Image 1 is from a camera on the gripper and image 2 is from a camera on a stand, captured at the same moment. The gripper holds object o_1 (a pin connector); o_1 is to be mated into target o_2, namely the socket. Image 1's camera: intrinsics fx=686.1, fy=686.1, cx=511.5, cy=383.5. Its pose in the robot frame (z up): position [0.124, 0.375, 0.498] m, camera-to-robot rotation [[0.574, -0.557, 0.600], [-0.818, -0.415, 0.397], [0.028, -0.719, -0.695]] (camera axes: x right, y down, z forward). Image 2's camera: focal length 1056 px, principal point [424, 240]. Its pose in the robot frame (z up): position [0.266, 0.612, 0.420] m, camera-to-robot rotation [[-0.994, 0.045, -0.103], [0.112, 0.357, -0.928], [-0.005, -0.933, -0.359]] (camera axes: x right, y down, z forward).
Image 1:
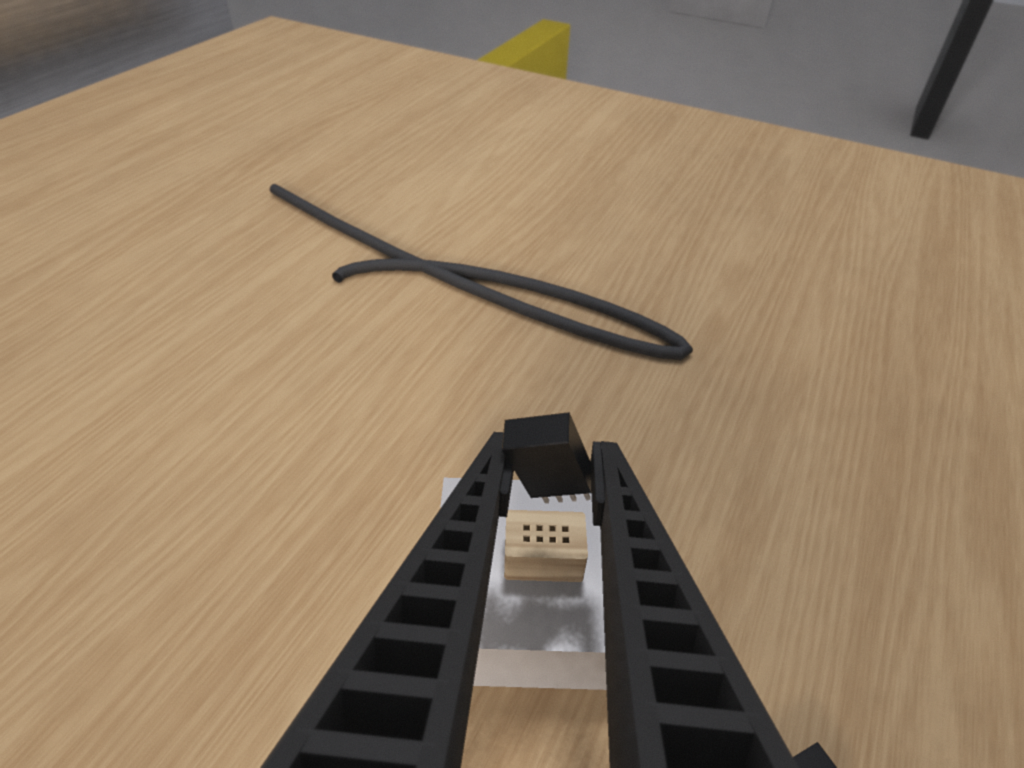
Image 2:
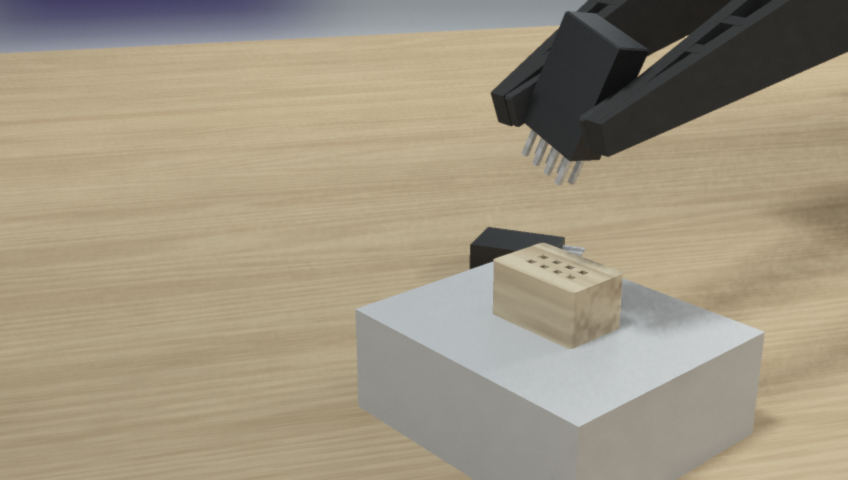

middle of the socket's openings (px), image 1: [546, 533]
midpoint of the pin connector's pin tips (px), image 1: [567, 493]
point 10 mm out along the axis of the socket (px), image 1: [548, 511]
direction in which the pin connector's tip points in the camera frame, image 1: [0.30, 0.59, 0.75]
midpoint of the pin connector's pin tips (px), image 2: [547, 168]
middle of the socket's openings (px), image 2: [557, 266]
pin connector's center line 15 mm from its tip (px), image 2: [577, 100]
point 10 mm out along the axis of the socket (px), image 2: [559, 218]
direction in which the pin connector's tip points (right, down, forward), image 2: [-0.31, 0.82, 0.49]
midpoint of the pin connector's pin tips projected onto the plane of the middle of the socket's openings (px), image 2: [544, 259]
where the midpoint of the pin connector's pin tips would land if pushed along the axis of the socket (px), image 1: [561, 536]
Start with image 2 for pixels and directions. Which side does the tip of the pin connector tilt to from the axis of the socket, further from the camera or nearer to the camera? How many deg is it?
7° further
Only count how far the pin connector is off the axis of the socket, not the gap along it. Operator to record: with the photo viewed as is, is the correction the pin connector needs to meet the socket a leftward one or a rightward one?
Rightward
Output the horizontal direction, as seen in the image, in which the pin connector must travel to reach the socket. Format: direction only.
right
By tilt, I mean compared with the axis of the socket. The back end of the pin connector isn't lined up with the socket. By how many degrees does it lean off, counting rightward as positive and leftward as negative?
+19°
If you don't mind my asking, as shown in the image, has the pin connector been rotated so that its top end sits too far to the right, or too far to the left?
Its top end sits 19° too far to the right.
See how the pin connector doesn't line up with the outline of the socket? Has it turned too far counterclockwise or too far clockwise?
clockwise
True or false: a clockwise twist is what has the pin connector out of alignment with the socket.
True
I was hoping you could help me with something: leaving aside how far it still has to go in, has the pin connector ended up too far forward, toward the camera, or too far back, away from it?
back
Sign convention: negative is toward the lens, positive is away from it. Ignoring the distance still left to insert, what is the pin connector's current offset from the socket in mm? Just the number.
3.4
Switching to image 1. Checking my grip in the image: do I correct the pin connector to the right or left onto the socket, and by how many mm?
Left, 4.3 mm
